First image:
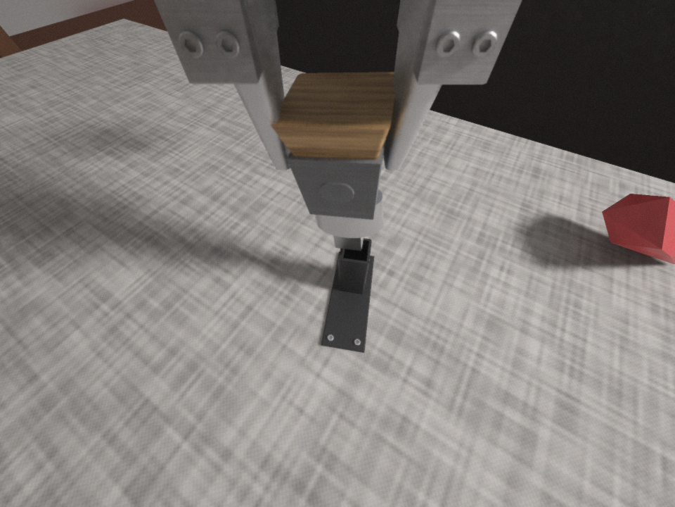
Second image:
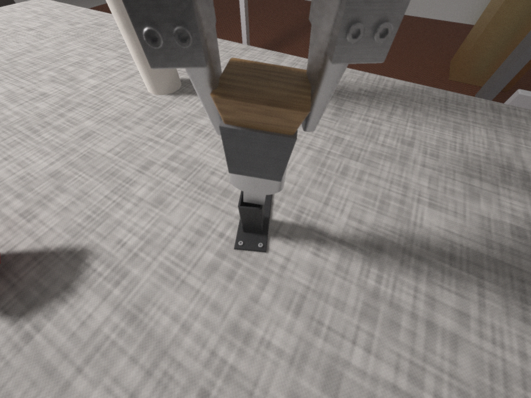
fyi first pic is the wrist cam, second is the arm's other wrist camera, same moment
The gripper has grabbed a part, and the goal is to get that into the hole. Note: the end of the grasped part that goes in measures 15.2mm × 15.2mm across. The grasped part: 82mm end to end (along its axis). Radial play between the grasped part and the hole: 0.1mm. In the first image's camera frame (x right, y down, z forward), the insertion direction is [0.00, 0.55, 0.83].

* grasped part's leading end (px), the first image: (350, 239)
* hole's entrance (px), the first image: (355, 249)
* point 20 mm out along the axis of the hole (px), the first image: (357, 228)
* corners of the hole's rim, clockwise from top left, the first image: (344, 237), (369, 240), (366, 261), (341, 257)
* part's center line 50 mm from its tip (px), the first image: (344, 172)
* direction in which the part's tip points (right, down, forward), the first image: [0.09, 0.54, 0.83]
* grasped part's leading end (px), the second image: (255, 195)
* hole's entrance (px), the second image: (251, 198)
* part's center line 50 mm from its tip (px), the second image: (260, 141)
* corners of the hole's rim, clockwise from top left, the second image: (243, 189), (262, 191), (260, 207), (239, 206)
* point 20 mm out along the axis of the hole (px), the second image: (249, 182)
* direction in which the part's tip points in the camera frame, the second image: [-0.09, 0.57, 0.82]
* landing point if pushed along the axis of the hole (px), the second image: (255, 200)
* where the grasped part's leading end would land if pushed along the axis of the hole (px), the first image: (350, 246)
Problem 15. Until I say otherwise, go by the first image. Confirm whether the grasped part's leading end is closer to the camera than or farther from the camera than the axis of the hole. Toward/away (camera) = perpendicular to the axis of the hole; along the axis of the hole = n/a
farther
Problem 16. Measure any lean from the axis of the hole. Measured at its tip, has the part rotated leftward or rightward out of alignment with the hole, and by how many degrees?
Rightward, 5°
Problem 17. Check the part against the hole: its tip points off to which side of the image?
Right
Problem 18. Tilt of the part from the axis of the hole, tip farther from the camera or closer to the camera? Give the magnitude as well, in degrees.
farther, 1 degree
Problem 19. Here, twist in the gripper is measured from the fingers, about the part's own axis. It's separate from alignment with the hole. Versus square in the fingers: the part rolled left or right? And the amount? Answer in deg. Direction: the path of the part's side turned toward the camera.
left, 11 degrees
